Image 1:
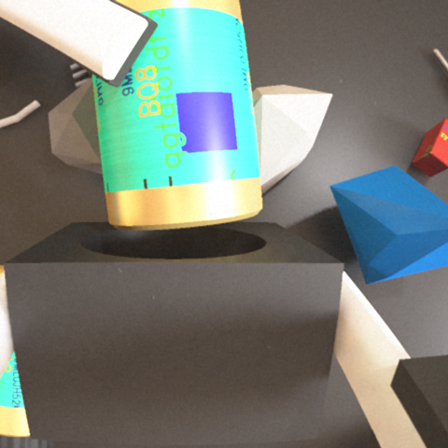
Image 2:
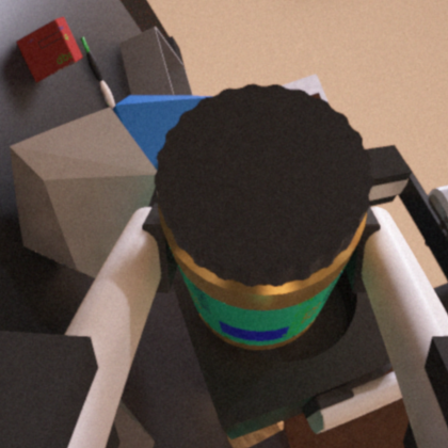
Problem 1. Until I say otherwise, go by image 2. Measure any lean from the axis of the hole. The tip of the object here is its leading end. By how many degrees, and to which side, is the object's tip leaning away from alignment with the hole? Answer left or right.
2 degrees, left
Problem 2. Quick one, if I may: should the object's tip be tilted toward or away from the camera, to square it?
Toward
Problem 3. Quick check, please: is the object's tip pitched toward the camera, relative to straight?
No
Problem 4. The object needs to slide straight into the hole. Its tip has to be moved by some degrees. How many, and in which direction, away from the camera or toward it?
6 degrees, toward the camera.
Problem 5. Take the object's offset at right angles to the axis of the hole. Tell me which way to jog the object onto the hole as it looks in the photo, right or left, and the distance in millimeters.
Right, 13.4 millimeters
